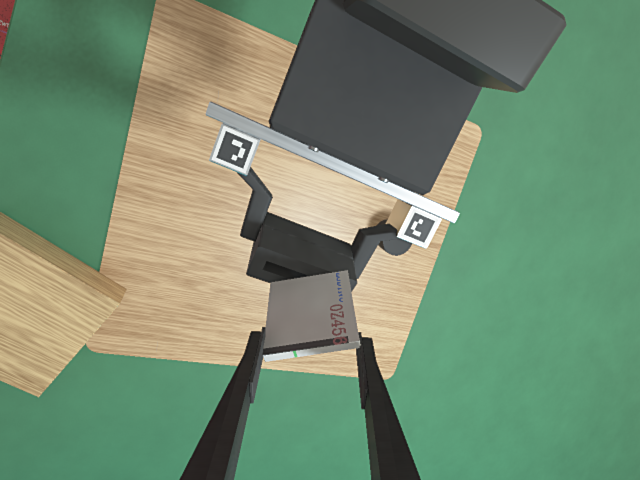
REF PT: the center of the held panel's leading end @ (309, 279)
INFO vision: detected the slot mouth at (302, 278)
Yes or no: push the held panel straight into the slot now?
No. Twist the held panel 35° clockwise, as seen from its tail end. Move the held panel 3 mm to the left. Then push it straight in.
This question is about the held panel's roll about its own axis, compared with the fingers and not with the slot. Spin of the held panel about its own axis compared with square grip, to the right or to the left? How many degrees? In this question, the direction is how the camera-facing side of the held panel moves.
left, 13°
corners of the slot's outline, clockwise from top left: (266, 260), (341, 286), (336, 294), (262, 269)
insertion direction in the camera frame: [-0.03, -0.54, 0.84]
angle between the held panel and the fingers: 7°
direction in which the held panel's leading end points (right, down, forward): [-0.04, -0.55, 0.83]
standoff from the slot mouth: 1 mm
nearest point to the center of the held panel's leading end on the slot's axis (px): (302, 280)
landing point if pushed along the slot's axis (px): (309, 277)
